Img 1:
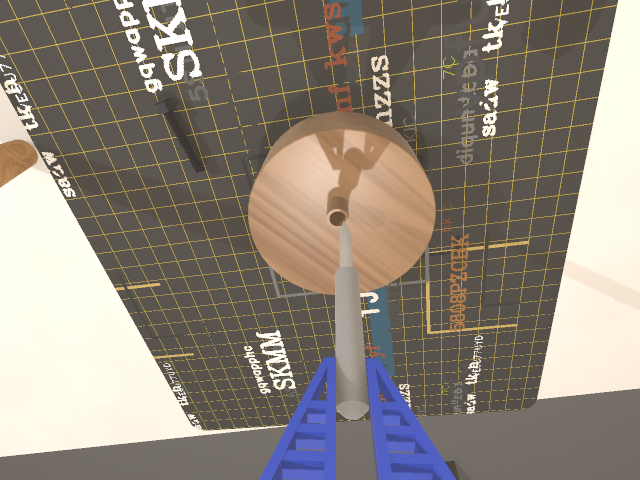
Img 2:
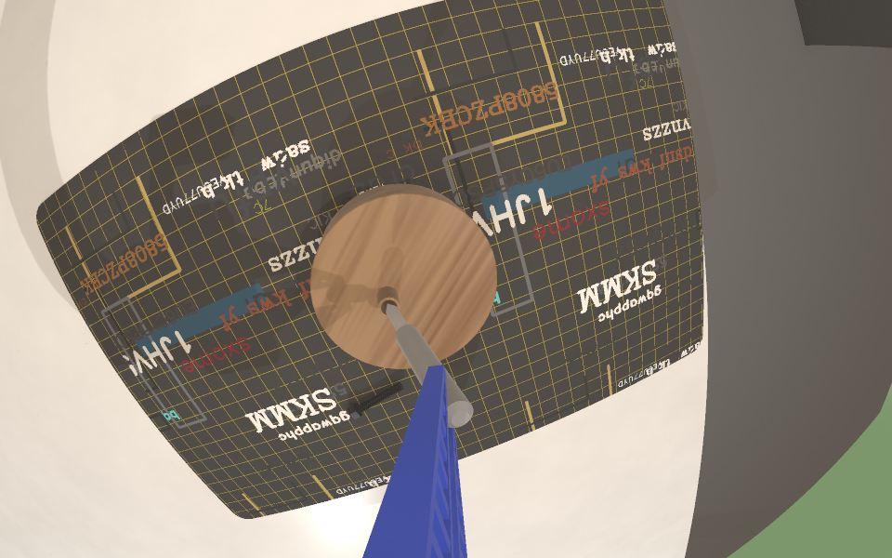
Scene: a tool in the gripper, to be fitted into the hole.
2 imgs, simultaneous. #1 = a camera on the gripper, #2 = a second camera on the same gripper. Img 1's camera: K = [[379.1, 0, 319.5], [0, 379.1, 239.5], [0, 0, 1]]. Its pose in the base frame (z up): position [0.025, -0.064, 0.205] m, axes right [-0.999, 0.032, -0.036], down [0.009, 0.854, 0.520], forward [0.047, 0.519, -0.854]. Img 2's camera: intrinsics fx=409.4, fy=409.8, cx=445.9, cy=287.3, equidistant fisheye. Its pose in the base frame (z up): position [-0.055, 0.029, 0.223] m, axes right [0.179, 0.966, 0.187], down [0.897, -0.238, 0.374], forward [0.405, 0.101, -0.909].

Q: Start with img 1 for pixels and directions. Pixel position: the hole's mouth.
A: (337, 218)
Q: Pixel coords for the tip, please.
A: (344, 221)
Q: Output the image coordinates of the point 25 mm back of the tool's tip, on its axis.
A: (345, 259)
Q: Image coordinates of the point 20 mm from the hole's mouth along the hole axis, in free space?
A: (337, 241)
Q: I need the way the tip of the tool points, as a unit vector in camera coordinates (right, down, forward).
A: [0.02, -0.66, 0.75]
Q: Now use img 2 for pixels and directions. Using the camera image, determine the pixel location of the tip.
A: (387, 304)
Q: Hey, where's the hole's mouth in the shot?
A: (389, 307)
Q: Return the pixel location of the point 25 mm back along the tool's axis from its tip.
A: (401, 326)
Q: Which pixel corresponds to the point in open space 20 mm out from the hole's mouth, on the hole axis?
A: (392, 327)
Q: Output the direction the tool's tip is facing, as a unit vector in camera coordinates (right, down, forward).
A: [-0.35, -0.32, 0.88]
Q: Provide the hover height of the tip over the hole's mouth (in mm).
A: 3 mm
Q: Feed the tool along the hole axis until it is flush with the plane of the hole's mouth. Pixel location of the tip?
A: (387, 302)
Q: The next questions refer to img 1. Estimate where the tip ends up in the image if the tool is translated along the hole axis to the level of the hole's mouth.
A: (344, 218)
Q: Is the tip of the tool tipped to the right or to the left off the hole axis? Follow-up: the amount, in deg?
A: 0 deg
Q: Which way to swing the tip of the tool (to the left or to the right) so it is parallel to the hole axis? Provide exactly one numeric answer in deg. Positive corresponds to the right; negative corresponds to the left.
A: 0
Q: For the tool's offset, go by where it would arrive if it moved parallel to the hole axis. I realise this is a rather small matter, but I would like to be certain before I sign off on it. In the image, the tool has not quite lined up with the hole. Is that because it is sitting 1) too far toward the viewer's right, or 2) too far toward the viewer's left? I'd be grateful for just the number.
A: 1
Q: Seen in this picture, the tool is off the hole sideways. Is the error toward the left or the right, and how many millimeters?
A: Toward the right, 3 mm
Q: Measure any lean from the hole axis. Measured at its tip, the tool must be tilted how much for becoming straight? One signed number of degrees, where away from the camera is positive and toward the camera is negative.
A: +10°
